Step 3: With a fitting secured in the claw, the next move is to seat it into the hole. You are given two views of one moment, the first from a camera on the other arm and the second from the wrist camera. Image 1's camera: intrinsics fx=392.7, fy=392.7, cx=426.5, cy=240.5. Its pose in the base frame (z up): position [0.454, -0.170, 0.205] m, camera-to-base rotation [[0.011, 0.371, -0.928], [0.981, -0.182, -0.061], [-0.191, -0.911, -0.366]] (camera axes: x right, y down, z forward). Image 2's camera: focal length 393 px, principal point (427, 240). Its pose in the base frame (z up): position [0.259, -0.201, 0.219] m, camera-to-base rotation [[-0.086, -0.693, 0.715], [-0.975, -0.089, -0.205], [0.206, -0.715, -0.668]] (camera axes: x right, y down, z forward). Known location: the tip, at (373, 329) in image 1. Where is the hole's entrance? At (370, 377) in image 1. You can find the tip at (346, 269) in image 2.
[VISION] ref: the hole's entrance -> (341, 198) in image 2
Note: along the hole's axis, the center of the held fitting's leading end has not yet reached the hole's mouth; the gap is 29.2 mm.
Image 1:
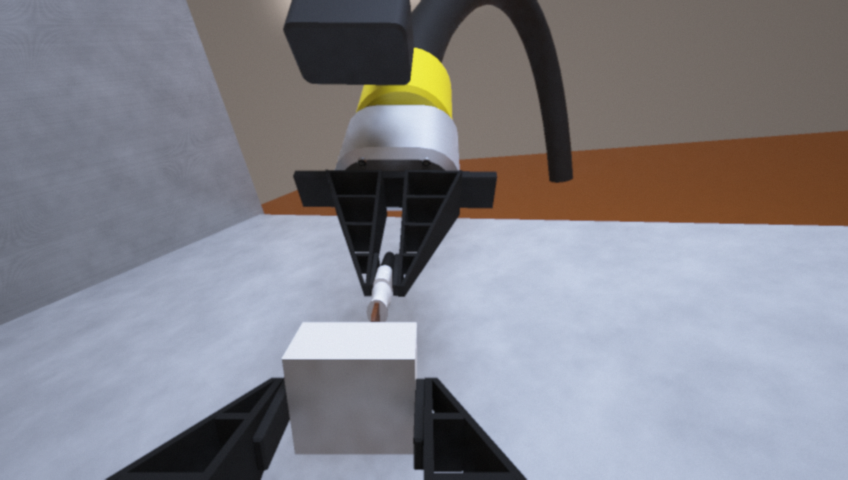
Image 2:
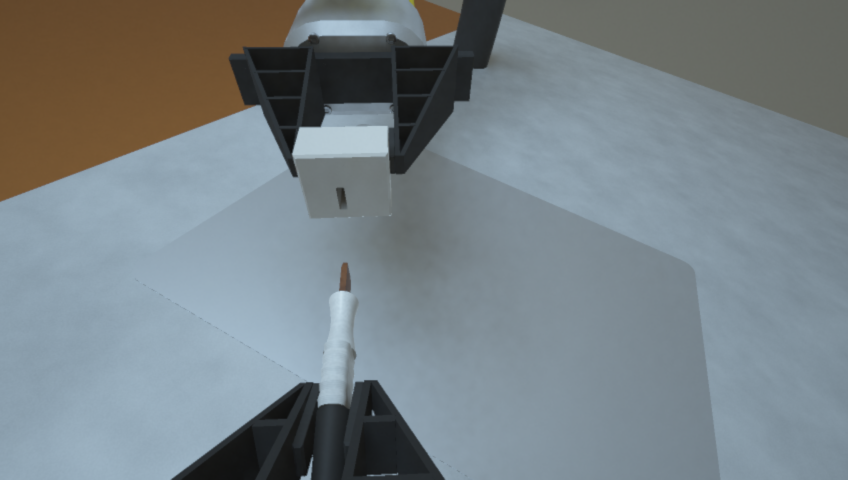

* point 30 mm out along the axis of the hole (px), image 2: (334, 266)
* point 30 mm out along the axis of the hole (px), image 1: (382, 321)
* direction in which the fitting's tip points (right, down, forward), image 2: [-0.07, -0.73, 0.68]
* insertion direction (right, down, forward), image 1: [0.00, 0.32, -0.95]
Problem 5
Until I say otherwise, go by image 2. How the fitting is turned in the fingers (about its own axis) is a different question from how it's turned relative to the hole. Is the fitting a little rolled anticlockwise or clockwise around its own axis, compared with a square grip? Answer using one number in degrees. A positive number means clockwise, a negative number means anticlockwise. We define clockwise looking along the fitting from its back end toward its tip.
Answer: 0
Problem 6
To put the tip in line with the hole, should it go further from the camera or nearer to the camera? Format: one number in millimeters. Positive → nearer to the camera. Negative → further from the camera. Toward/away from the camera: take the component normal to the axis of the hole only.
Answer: +1.9
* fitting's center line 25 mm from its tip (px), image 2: (340, 346)
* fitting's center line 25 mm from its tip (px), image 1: (381, 296)
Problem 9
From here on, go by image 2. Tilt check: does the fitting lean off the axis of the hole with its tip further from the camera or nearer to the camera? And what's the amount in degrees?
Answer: 0 degrees
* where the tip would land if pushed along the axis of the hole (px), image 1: (359, 385)
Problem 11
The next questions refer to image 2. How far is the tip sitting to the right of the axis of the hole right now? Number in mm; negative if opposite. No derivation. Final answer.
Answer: +3.6
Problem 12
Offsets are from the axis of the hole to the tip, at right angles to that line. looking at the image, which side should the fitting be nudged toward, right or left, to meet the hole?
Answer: left
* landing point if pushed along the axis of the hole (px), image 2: (352, 204)
